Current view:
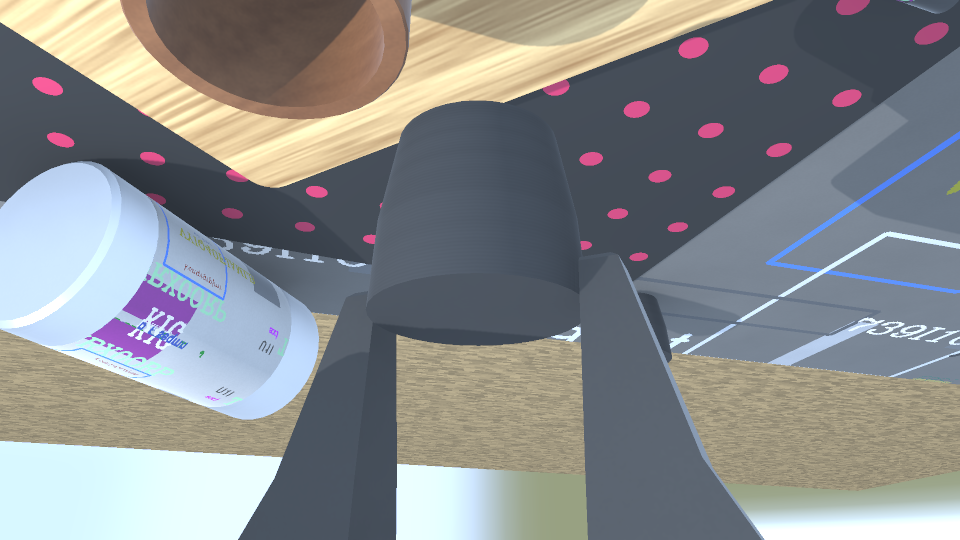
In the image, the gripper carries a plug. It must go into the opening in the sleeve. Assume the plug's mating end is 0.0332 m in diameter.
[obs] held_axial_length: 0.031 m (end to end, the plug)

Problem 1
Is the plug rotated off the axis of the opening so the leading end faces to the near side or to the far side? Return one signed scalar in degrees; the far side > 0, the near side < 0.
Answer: -3.8
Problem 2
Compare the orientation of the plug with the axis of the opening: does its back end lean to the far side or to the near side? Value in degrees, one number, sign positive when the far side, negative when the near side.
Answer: 3.8
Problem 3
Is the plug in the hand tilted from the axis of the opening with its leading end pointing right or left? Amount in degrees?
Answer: left, 0.9°
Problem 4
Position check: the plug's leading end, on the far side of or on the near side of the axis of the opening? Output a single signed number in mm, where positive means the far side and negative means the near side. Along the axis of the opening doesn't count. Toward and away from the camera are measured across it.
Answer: 18.1
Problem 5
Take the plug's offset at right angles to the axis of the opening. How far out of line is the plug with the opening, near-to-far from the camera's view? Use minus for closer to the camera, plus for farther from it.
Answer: +18.1 mm
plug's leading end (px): (477,147)
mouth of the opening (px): (269,32)
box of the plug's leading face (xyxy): [399, 100, 556, 186]
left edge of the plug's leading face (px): (399,140)
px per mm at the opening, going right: 7.1
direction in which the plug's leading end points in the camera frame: [0.00, -0.92, 0.38]
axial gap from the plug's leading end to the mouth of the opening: 3.0 mm
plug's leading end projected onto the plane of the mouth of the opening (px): (477,134)
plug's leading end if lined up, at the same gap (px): (266,47)
